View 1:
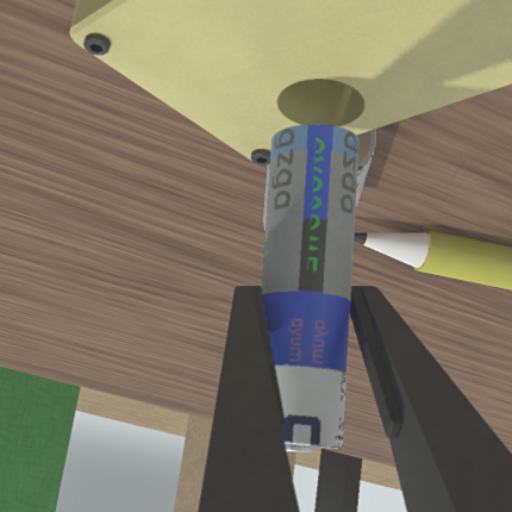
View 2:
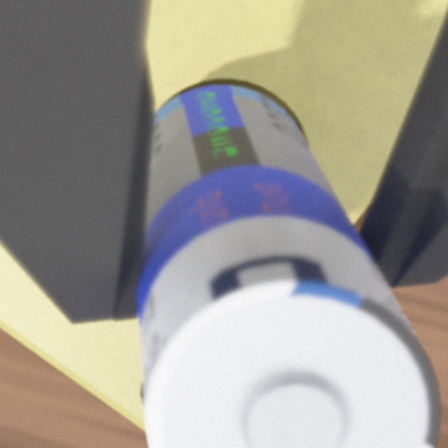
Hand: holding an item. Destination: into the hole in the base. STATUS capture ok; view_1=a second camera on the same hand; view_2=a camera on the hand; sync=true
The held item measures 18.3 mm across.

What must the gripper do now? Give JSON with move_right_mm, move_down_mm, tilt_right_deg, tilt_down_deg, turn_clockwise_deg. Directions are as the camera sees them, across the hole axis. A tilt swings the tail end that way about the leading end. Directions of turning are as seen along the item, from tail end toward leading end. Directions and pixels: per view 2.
{"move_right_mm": 0.2, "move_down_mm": 0.0, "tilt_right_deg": -6, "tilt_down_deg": -9, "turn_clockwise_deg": 0}
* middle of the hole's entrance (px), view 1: [320, 104]
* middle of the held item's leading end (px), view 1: [315, 139]
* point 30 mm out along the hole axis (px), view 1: [304, 230]
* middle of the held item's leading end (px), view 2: [218, 171]
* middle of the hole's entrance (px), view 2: [222, 164]
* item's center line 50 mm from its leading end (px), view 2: [267, 337]
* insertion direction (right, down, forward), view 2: [0.23, -0.15, 0.96]
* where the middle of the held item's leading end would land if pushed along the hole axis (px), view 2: [220, 164]
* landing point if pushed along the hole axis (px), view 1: [319, 104]
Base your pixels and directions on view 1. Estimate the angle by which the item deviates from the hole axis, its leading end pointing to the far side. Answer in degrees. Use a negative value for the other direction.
-10.2
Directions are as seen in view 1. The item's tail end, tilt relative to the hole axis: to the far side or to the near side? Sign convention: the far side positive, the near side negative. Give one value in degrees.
10.2
